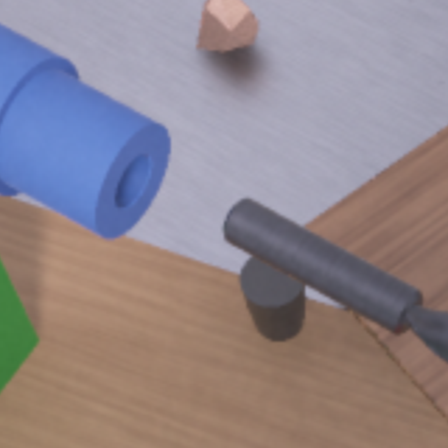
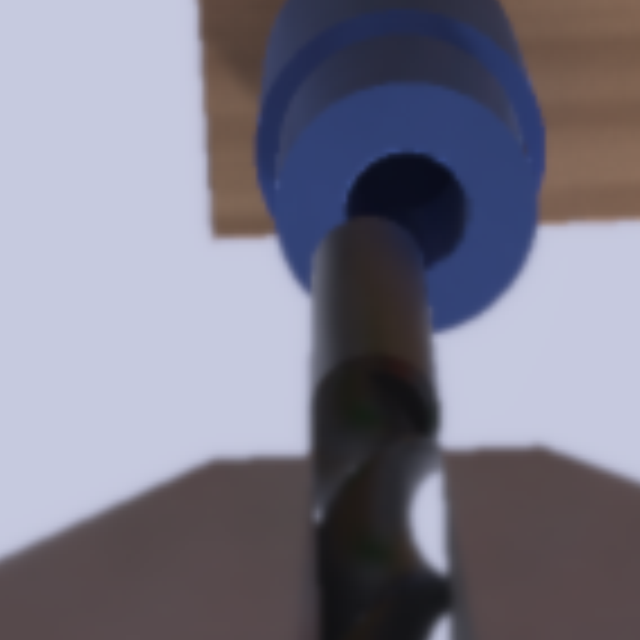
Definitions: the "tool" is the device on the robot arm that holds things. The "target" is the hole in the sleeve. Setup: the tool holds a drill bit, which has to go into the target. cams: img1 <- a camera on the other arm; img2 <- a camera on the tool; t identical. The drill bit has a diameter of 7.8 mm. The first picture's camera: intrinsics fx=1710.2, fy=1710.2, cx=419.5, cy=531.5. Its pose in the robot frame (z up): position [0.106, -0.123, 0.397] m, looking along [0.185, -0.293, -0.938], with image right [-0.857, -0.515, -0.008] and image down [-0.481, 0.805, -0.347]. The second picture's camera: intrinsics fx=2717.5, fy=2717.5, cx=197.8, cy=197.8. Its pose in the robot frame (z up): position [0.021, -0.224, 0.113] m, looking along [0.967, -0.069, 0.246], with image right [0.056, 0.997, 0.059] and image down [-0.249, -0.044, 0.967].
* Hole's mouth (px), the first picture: x=133, y=182
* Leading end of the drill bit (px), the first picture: x=234, y=217
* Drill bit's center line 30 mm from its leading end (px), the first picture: x=397, y=306
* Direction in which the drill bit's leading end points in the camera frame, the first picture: [-0.85, -0.49, 0.19]
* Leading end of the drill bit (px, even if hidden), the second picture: x=368, y=267
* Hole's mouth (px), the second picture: x=406, y=211
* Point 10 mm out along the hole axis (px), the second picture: x=409, y=246
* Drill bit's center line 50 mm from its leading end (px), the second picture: x=380, y=531
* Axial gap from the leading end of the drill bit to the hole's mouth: 16.8 mm
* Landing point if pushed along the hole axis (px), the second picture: x=365, y=206
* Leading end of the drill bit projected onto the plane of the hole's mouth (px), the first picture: x=145, y=169
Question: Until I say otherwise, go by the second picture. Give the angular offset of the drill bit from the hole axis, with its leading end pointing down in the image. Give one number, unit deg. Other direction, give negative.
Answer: 0
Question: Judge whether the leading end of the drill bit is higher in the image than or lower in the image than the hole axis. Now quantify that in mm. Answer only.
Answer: Higher, 0.3 mm
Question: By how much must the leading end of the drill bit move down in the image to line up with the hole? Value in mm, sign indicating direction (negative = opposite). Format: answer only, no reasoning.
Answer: 0.3
